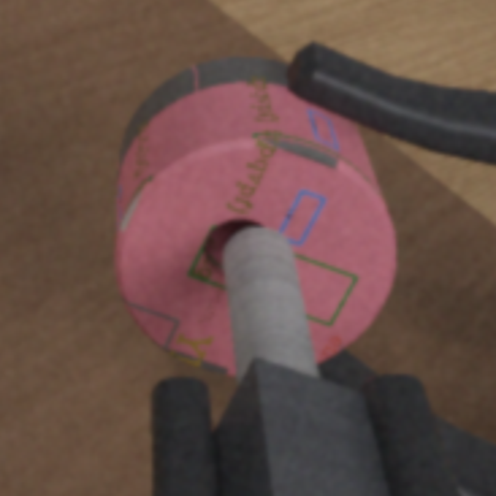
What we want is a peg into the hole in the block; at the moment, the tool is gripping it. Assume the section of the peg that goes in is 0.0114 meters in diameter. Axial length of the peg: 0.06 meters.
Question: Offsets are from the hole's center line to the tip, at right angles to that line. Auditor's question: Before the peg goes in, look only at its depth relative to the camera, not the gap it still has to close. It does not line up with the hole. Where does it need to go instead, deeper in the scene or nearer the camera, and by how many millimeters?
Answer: Deeper in the scene, 1.4 mm
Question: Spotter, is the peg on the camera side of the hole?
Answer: Yes
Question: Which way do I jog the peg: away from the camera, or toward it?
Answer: away
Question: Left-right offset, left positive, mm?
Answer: -2.9 mm
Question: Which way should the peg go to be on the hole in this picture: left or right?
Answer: left
